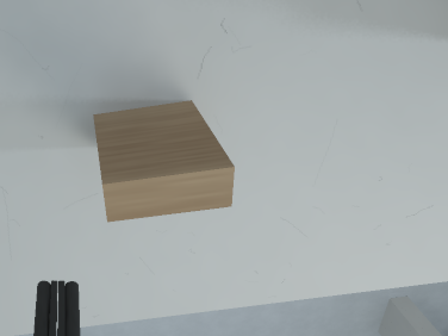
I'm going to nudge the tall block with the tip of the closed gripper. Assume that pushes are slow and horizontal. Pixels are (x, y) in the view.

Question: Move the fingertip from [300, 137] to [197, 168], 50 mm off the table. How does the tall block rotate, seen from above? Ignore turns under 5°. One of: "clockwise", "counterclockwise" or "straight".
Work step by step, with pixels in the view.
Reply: In the view, it goes mostly left.
The center of mass is at [153, 154]. Projected to the push's height, it's at [157, 164].
The push's line passes below the center of mass.
Pushing left, below the center of mass, turns it clockwise.
Answer: clockwise
